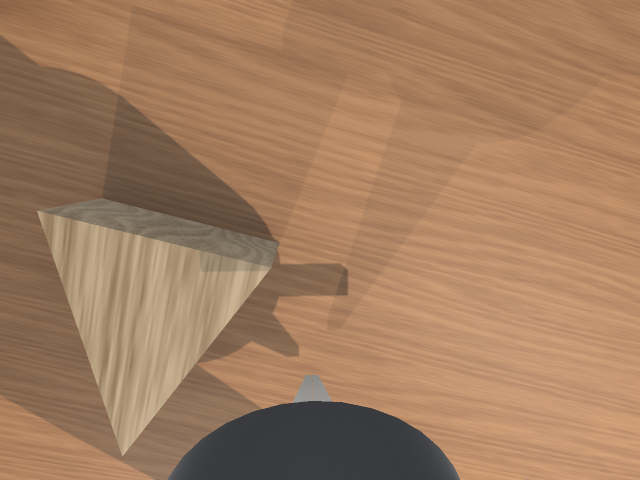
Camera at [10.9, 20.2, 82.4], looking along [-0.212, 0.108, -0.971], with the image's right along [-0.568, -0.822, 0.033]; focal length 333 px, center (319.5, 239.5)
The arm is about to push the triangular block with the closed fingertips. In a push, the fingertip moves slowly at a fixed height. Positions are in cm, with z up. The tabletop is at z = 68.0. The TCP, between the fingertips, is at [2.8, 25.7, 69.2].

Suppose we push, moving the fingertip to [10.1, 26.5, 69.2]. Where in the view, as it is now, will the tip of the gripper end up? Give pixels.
[195, 265]

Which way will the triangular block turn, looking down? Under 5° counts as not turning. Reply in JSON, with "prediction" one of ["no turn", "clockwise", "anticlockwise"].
{"prediction": "anticlockwise"}
